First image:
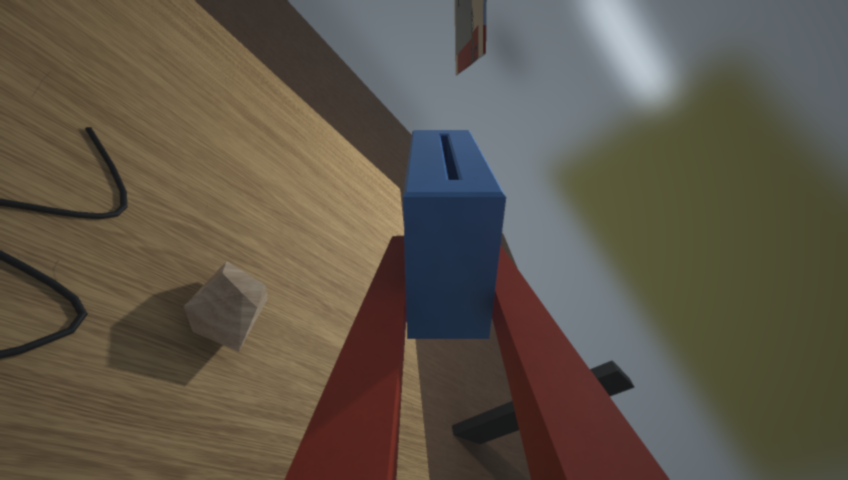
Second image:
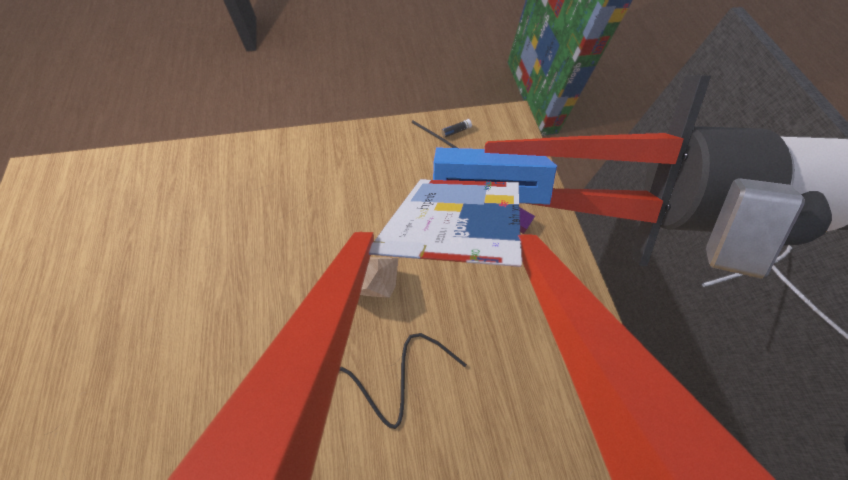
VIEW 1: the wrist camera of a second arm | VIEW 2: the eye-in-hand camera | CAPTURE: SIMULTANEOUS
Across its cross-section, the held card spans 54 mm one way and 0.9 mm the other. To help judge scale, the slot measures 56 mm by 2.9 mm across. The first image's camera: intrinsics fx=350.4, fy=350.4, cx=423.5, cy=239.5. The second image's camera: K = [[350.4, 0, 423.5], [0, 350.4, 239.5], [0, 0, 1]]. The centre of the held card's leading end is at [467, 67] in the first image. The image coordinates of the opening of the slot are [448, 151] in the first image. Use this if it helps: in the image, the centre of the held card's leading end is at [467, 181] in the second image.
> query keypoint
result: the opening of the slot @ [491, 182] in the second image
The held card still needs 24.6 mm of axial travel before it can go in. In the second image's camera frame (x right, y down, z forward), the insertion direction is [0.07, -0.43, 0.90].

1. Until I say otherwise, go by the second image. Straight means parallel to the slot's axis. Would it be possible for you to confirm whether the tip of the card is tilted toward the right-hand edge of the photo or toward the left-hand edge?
It is tilted toward the right-hand edge.
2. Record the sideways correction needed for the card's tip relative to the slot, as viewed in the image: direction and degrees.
Left, 9.2°
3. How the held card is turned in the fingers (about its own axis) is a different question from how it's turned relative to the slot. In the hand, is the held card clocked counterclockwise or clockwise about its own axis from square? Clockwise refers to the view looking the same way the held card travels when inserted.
Counterclockwise
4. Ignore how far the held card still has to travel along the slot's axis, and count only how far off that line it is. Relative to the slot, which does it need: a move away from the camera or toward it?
away
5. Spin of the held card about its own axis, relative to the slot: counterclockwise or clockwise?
Counterclockwise
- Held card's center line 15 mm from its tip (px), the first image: [467, 16]
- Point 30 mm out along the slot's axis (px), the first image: [451, 49]
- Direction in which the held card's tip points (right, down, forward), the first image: [0.05, 0.94, 0.34]
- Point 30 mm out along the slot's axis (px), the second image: [497, 197]
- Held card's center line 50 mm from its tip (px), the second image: [454, 217]
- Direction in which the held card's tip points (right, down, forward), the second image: [0.22, -0.45, 0.86]
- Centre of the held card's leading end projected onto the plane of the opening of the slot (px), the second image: [466, 170]
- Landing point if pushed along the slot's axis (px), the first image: [463, 140]
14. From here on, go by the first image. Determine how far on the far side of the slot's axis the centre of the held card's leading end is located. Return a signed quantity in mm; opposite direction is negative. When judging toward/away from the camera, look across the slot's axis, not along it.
17
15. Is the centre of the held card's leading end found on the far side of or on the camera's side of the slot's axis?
Far side
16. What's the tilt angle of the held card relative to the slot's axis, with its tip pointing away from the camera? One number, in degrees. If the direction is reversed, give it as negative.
-8.6
